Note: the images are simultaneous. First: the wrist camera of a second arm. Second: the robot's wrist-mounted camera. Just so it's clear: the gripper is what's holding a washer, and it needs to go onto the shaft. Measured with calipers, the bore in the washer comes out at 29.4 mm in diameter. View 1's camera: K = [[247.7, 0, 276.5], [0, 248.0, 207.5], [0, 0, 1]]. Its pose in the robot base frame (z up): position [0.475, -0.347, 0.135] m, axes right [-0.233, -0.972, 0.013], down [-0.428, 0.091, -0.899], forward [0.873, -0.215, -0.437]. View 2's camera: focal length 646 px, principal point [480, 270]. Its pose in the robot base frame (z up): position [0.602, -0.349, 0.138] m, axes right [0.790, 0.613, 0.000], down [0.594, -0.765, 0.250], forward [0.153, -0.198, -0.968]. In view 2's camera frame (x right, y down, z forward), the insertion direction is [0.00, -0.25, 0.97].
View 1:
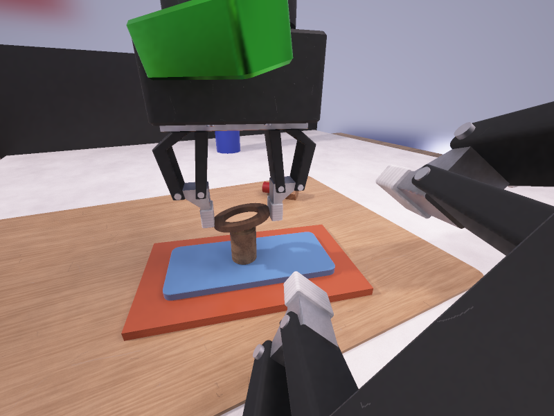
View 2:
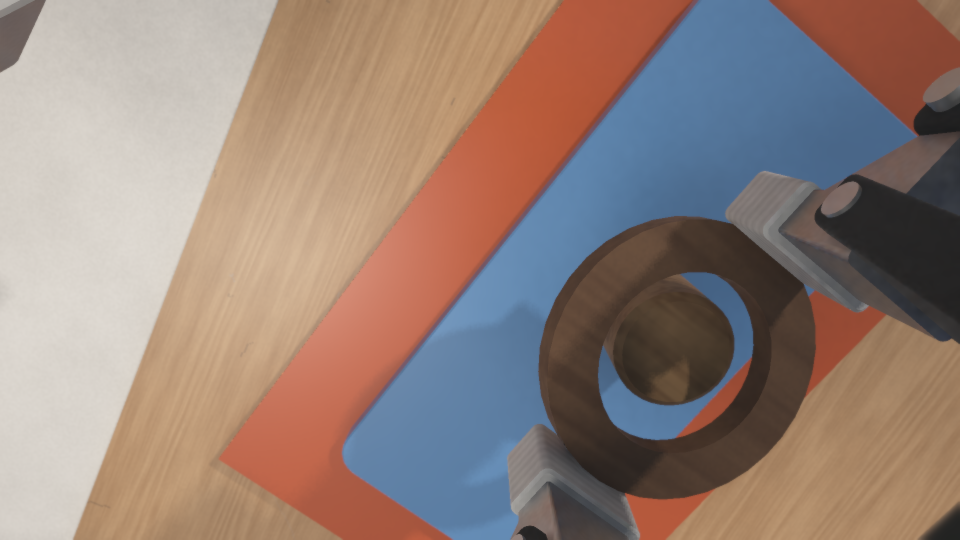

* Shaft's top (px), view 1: [242, 226]
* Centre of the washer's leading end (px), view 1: [242, 219]
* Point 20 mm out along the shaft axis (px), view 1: [241, 205]
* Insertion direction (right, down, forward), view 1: [-0.01, 0.90, 0.44]
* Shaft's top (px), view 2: [675, 352]
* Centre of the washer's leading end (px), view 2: [672, 355]
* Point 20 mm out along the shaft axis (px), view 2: [715, 403]
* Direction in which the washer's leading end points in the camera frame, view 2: [-0.21, -0.19, 0.96]
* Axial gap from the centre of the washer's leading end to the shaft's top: 10.1 mm
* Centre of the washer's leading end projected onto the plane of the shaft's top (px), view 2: [655, 333]
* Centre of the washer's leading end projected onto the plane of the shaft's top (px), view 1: [242, 230]

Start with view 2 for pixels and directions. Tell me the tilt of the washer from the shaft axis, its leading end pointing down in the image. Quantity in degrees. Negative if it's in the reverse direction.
3

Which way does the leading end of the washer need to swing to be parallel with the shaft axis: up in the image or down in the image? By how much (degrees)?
Up, 3 degrees

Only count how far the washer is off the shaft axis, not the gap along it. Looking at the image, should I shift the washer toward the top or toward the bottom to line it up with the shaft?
Shift it toward the bottom of the image.

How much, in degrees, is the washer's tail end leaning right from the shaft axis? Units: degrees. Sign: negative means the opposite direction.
12
